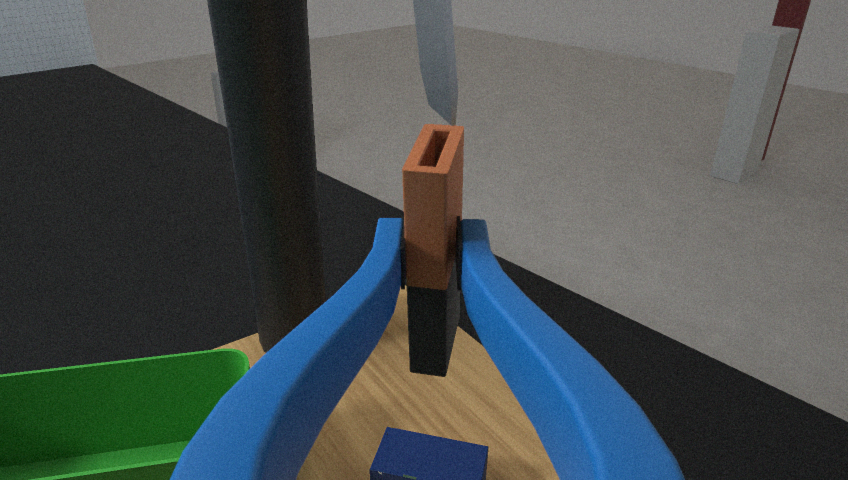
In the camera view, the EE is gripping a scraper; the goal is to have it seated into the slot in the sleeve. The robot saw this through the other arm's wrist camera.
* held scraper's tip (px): [441, 114]
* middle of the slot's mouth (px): [435, 146]
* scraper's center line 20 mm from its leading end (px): [433, 26]
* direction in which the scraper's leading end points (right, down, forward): [0.10, 0.84, 0.54]
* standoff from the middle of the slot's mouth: 12.2 mm
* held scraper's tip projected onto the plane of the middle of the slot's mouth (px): [441, 162]
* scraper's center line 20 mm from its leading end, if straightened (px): [441, 25]

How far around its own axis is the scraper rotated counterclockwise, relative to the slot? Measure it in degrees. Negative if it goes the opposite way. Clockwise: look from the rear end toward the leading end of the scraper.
31

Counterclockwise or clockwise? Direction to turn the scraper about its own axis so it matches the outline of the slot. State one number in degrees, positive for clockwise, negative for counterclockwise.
31

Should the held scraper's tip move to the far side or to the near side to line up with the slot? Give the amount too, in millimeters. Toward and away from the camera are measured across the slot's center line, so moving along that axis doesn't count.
far side, 8.9 mm

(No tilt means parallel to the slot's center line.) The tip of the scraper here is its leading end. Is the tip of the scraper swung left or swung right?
It's swung right.

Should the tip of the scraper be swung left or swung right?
It should be swung left.

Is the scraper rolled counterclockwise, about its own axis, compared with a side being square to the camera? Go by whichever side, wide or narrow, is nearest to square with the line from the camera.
yes

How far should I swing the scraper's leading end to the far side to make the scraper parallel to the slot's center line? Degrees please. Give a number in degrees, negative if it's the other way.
0
